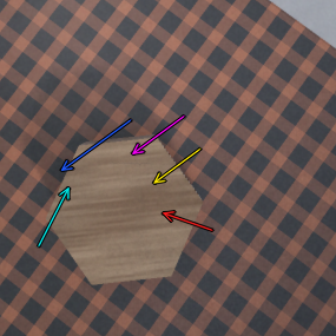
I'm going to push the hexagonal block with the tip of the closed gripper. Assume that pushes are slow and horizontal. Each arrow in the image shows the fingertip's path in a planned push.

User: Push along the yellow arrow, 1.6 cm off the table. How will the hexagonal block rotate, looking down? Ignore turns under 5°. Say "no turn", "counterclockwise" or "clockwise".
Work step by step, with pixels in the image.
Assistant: The push goes from [200, 149] to [154, 182].
In the image, it goes mostly left.
The center of mass is at [125, 204].
The push's line passes through the center of mass.
Pushing left, through the center of mass, slides it with almost no turn.
Answer: no turn
